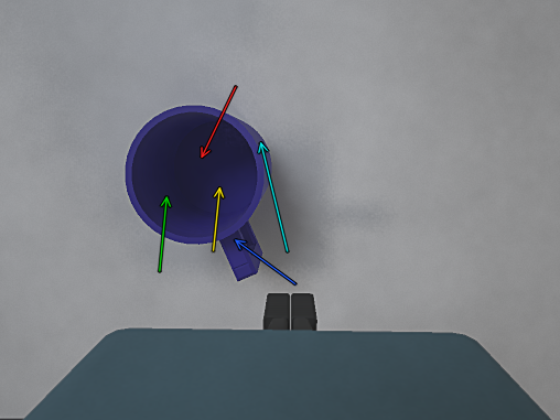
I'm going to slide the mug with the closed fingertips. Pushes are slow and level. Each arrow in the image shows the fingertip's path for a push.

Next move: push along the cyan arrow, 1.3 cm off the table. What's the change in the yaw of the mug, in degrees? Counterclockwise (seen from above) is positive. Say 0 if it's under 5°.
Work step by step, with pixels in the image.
The push goes from (287, 251) to (261, 143).
In the image, it goes mostly up.
The center of mass is at (215, 179). Projected to the push's height, it's at (221, 176).
The push's line passes right of the center of mass.
Pushing up, right of the center of mass, turns it counterclockwise.
Answer: 38
